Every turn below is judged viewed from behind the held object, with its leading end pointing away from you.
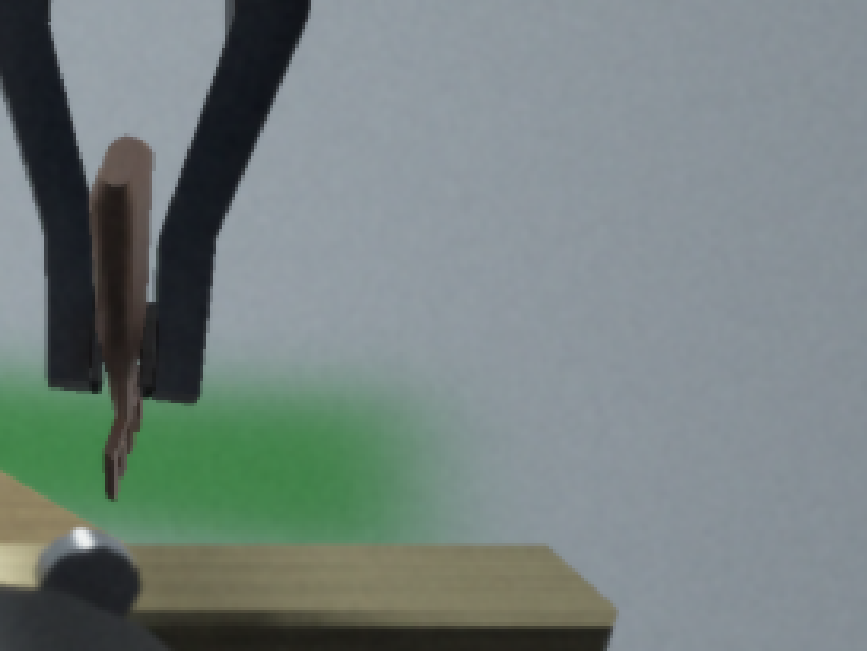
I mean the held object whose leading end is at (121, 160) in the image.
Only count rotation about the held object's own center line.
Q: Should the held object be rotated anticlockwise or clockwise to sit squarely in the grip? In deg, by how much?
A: Clockwise, 15°

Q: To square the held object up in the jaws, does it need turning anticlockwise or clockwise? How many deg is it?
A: Clockwise, 15°

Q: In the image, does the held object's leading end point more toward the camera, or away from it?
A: Toward
